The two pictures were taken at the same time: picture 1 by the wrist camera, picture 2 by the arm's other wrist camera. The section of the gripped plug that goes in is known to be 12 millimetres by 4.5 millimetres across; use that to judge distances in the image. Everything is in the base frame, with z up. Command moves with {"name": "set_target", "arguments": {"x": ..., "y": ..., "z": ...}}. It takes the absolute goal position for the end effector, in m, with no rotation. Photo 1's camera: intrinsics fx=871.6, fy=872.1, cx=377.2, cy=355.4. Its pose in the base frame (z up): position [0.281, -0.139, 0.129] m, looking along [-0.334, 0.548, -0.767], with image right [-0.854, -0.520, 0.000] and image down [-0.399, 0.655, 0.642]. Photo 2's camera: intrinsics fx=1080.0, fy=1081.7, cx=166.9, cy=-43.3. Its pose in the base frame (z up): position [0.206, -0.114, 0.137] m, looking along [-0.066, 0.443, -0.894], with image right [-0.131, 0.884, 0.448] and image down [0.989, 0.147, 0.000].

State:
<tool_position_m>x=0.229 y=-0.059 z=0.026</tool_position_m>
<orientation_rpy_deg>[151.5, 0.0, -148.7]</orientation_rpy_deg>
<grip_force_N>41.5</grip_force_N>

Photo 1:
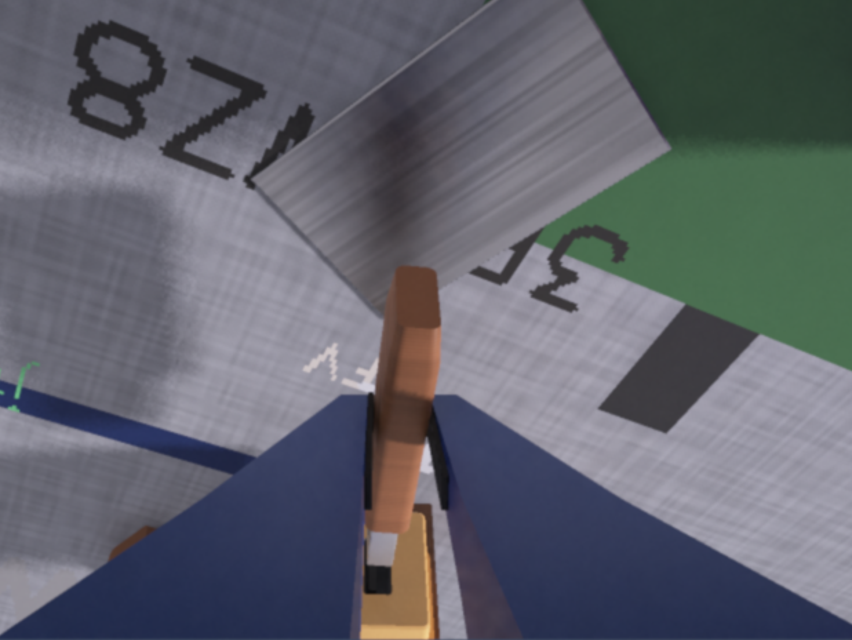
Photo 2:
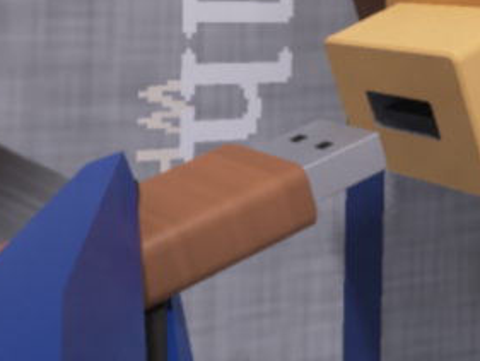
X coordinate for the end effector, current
0.229 m
